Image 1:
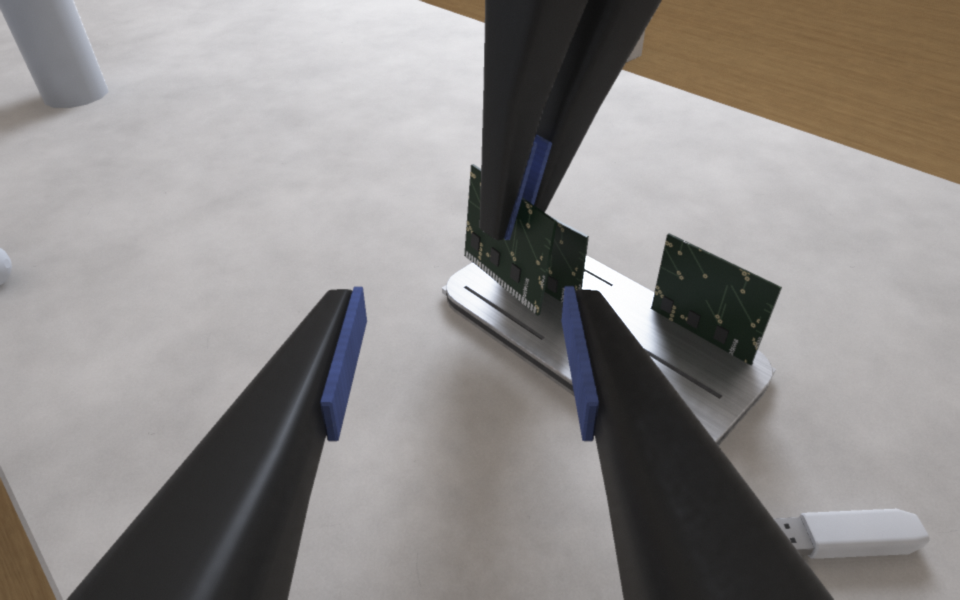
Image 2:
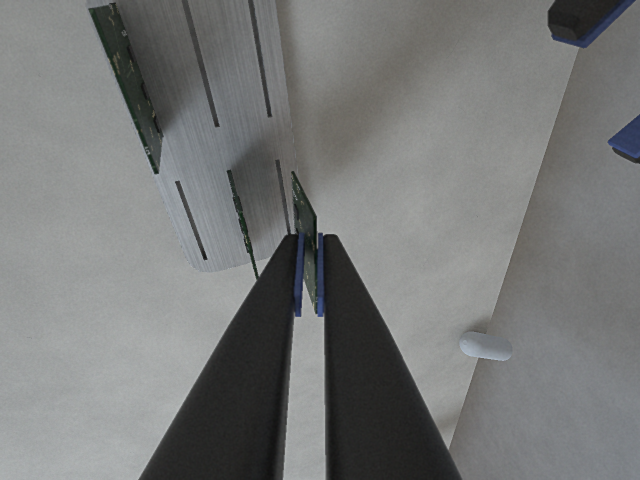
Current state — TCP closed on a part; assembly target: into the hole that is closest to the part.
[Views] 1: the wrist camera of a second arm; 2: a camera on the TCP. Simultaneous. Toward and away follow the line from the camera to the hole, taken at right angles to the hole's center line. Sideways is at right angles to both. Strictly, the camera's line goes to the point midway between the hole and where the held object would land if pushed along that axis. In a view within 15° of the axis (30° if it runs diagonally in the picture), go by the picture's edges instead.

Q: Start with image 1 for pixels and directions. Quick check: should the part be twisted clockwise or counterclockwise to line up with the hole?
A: counterclockwise

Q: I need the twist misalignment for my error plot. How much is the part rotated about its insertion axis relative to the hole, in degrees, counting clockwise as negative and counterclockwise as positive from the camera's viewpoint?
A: -5°

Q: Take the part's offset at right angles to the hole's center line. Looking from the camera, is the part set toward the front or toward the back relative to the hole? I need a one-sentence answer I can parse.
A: It is set toward the front.

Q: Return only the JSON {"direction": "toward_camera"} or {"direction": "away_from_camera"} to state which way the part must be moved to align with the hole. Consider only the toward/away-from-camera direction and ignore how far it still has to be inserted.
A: {"direction": "away_from_camera"}

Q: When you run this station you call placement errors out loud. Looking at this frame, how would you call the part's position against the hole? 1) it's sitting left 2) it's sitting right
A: 1

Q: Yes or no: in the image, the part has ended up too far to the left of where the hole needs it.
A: Yes

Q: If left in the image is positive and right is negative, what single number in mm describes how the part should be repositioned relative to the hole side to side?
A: -0.9 mm

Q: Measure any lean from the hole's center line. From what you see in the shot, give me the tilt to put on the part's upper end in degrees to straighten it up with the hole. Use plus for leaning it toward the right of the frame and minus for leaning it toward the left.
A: -5°
